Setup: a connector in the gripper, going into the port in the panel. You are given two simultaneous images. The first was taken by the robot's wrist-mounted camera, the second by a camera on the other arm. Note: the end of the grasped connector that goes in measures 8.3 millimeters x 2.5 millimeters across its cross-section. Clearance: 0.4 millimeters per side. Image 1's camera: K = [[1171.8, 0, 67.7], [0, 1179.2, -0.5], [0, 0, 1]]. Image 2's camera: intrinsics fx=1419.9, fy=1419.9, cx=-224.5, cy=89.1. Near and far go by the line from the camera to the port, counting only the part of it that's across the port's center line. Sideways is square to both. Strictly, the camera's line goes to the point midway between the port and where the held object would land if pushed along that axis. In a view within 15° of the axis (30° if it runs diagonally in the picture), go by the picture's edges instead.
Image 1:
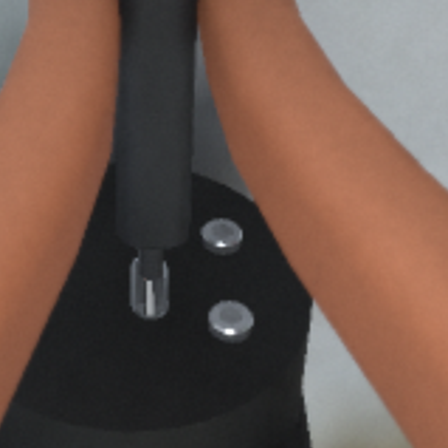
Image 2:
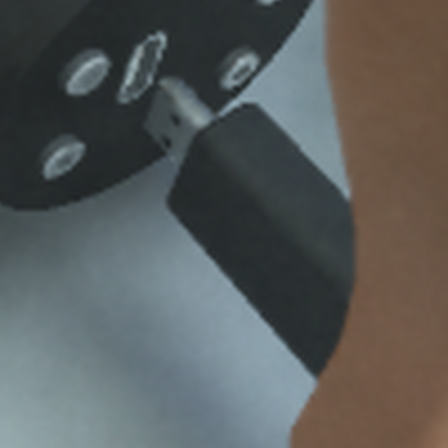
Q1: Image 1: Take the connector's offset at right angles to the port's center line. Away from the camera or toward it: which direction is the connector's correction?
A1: Toward the camera.

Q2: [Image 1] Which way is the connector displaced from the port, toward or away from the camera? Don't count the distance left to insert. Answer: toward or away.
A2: away

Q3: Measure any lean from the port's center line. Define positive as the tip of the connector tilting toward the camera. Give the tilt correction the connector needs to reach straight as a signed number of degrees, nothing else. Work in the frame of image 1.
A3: -2

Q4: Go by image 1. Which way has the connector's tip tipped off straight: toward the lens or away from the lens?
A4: Toward the lens, by 2°.

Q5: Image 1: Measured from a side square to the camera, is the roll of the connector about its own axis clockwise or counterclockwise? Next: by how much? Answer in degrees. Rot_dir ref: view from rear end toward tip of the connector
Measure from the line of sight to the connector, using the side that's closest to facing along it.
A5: 4° counterclockwise

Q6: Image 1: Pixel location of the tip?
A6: (149, 256)

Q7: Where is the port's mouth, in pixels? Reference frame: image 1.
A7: (149, 286)

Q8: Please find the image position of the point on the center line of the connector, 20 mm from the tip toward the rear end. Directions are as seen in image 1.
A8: (151, 103)

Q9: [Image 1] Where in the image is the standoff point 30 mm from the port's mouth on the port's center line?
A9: (157, 58)

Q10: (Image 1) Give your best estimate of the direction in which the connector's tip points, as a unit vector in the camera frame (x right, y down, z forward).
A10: [0.02, 0.88, 0.48]

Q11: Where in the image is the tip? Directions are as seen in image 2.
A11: (159, 100)

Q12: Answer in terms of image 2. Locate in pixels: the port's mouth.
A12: (141, 69)

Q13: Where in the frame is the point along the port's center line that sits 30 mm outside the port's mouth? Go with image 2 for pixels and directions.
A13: (367, 312)

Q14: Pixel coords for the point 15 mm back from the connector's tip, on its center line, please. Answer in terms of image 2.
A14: (266, 219)

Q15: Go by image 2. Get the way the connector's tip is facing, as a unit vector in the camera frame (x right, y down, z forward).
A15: [-0.51, -0.71, 0.49]

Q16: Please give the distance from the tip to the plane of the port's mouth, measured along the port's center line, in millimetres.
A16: 3

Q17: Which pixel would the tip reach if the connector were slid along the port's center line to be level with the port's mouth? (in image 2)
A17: (138, 77)

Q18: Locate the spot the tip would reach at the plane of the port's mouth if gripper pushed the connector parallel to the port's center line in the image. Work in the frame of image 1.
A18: (148, 277)

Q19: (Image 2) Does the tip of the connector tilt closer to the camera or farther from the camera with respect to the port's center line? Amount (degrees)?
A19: 2° closer
